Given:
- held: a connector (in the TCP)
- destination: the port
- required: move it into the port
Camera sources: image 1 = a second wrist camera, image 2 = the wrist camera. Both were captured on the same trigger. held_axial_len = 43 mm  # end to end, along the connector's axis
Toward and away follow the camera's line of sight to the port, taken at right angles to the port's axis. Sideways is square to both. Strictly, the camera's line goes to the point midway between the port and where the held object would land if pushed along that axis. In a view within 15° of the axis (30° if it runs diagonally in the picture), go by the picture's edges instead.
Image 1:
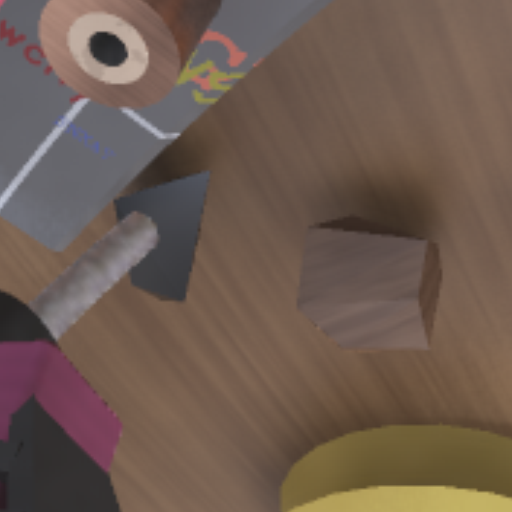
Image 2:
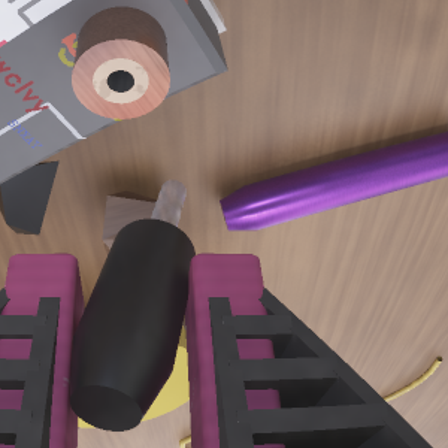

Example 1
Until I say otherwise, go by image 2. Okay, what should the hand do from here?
Tilt the connector's rear end 11 degrees right and 17 degrees away from the camera, pivoting on its tip. Shift the connector 8.3 mm left and 9.1 mm toward the camera. Then slide it straight in.
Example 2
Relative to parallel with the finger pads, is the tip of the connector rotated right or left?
right
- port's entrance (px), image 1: (107, 48)
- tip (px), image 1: (146, 226)
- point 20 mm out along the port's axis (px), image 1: (22, 191)
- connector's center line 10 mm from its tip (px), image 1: (78, 287)
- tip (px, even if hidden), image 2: (174, 189)
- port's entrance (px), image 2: (120, 81)
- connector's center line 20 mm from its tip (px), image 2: (151, 263)
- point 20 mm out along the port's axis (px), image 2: (118, 159)
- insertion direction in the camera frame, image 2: [0.00, -0.85, 0.53]
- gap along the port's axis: 17.4 mm
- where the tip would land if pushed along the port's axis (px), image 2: (169, 121)
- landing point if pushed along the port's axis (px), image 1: (206, 102)
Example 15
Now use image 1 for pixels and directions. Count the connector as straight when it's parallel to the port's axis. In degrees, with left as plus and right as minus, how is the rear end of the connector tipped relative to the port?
+20°
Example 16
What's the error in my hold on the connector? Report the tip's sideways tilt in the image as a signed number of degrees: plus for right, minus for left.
20°
